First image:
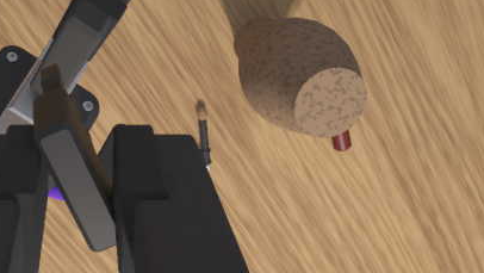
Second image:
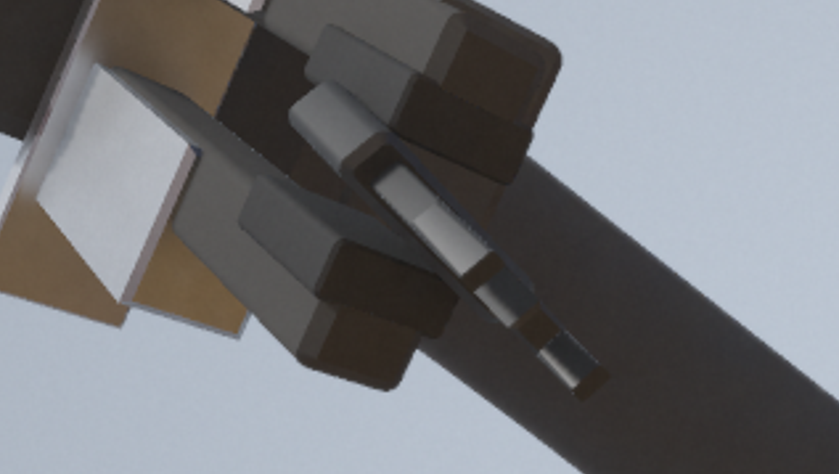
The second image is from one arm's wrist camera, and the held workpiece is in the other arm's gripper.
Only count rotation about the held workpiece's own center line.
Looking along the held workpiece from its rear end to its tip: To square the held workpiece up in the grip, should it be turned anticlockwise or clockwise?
Clockwise

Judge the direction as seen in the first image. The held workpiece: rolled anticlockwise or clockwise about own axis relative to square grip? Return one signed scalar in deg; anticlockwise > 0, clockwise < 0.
23

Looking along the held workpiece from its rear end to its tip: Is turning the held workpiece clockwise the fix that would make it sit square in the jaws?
Yes

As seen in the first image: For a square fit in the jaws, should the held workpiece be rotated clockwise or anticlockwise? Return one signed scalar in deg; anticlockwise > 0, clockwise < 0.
-23
